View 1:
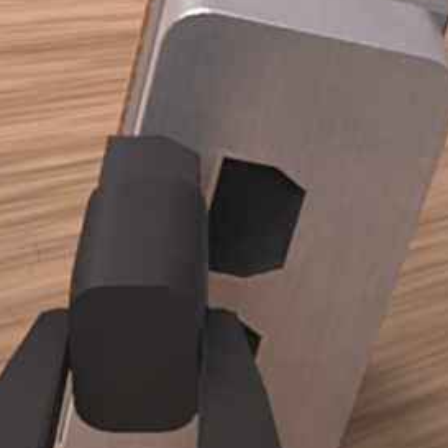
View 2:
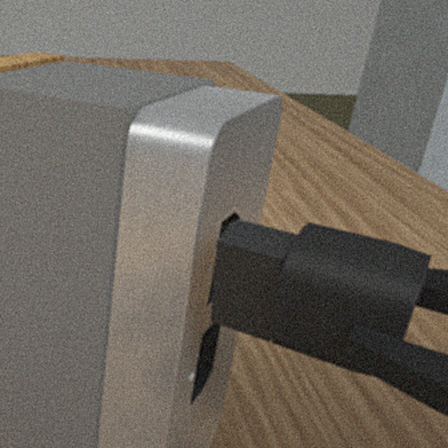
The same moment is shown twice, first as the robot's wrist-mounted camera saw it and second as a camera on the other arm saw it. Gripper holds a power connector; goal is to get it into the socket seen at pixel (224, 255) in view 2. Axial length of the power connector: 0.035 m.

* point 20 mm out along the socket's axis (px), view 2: (309, 279)
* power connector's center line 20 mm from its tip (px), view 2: (323, 293)
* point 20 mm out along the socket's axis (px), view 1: (252, 306)
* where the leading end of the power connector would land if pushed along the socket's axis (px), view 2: (201, 257)
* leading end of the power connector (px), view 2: (226, 265)
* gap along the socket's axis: 5.7 mm
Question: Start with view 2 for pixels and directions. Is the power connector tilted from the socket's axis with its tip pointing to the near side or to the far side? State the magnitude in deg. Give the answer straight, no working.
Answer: 0°
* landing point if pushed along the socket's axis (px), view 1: (158, 173)
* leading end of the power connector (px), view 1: (156, 194)
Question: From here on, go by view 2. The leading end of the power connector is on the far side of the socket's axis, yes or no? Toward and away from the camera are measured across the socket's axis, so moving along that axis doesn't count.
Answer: no
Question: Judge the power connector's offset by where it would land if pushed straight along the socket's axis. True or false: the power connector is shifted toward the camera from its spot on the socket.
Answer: True
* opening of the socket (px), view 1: (251, 221)
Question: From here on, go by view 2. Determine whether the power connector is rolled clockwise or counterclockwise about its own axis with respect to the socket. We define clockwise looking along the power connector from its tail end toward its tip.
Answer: counterclockwise
